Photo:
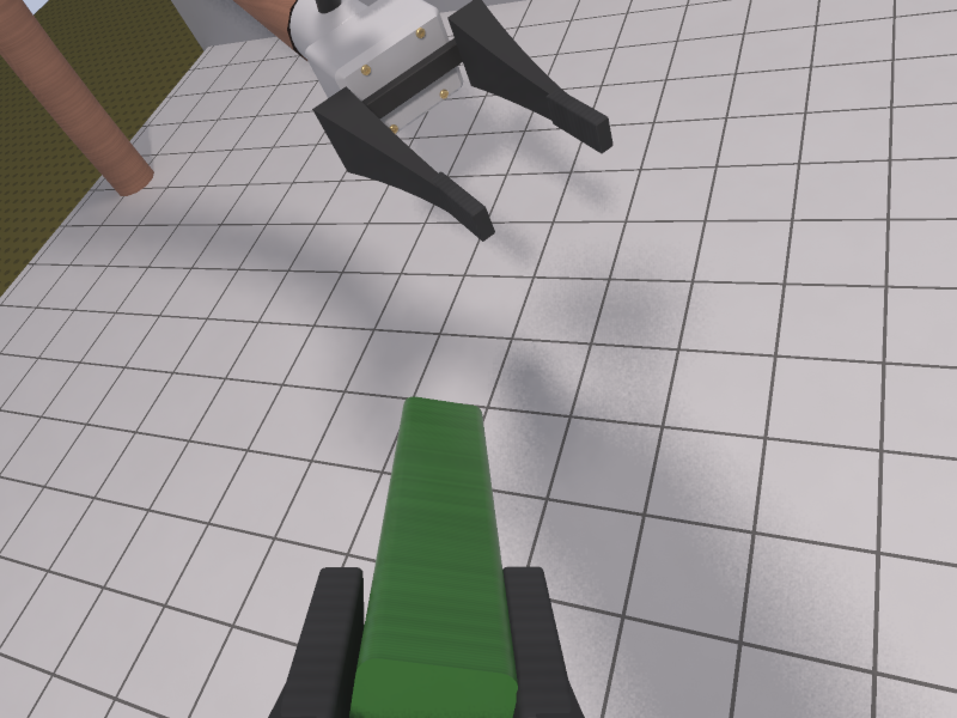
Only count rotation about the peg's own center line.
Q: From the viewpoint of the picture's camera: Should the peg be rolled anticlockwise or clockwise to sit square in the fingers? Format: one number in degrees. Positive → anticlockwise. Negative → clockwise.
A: 9

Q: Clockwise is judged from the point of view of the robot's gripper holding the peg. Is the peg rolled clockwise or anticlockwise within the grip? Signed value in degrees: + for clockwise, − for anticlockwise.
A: 9

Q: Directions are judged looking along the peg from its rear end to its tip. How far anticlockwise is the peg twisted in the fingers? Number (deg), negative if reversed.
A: -9
